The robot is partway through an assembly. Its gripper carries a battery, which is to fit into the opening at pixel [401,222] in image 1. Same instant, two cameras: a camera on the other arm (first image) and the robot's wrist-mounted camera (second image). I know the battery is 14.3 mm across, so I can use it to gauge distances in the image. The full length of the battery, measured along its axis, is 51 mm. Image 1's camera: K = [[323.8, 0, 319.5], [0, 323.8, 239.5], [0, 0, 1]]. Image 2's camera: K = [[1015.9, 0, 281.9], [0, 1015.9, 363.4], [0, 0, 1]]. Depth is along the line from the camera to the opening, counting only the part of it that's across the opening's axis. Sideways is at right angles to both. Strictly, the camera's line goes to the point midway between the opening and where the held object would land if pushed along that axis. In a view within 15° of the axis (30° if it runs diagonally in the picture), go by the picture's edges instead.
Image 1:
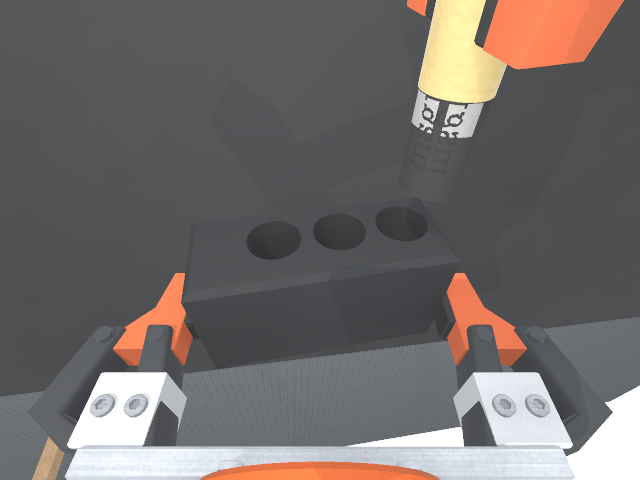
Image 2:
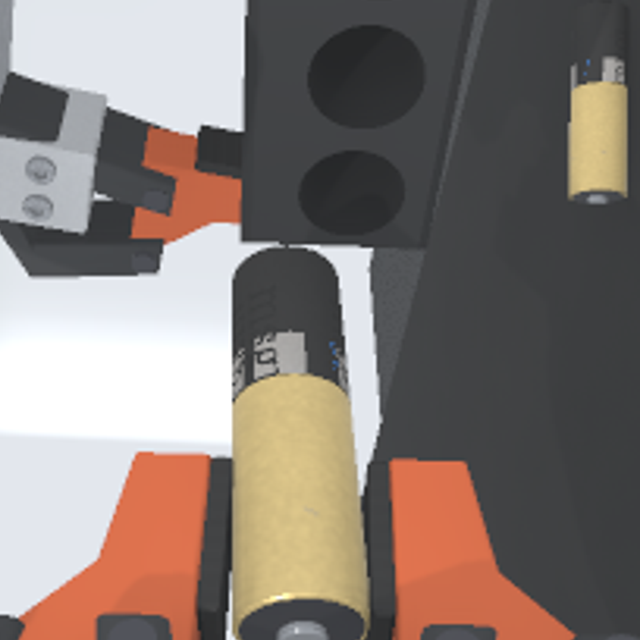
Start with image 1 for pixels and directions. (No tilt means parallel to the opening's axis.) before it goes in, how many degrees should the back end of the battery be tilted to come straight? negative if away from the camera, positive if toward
+3°
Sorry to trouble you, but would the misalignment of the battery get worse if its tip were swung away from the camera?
No
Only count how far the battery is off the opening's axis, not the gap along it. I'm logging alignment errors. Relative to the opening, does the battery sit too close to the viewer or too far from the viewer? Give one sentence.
It sits too close to the viewer.
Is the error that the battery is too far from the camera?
No
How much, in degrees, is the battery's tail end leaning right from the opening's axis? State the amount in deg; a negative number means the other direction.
0
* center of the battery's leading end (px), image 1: (427, 185)
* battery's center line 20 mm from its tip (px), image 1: (452, 99)
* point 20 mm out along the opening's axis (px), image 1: (415, 166)
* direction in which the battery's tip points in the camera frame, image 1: [-0.02, 0.73, 0.68]
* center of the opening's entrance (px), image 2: (351, 194)
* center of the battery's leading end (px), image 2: (285, 283)
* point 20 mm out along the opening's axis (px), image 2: (358, 286)
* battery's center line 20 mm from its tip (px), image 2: (290, 400)
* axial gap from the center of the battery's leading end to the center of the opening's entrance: 21 mm
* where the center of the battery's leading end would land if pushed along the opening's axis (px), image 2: (285, 185)
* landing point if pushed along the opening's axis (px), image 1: (409, 246)
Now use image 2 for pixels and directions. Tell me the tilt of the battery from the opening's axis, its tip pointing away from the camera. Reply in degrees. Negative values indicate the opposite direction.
-2
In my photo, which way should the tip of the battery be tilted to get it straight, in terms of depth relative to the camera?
Away from the camera
